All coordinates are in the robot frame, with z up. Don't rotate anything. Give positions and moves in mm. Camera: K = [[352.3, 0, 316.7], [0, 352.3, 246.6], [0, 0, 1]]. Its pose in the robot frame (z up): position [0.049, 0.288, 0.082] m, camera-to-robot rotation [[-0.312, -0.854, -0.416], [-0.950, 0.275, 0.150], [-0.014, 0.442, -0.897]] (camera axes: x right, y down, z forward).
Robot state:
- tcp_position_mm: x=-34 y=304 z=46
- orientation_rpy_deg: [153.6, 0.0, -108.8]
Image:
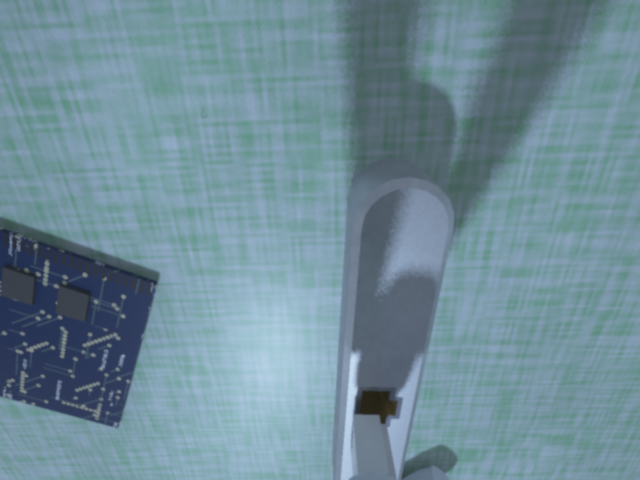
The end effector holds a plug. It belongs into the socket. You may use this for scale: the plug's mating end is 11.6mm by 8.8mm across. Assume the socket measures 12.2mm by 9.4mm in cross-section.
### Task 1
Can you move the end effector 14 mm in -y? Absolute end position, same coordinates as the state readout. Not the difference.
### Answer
x=-34 y=290 z=46
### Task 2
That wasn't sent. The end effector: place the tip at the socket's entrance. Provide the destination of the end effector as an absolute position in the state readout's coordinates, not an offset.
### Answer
x=-30 y=300 z=43
